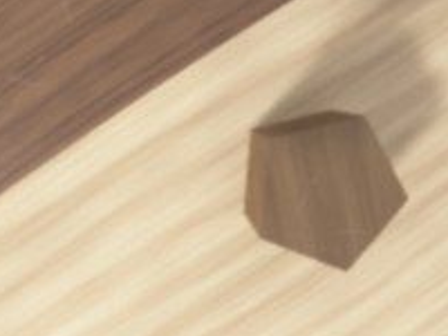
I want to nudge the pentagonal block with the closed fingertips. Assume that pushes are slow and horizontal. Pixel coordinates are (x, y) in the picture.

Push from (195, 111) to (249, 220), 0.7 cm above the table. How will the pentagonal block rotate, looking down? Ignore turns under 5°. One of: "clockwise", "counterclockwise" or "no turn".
counterclockwise

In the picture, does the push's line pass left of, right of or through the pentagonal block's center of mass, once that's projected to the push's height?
Left of it

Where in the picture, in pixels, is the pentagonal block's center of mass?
(316, 183)
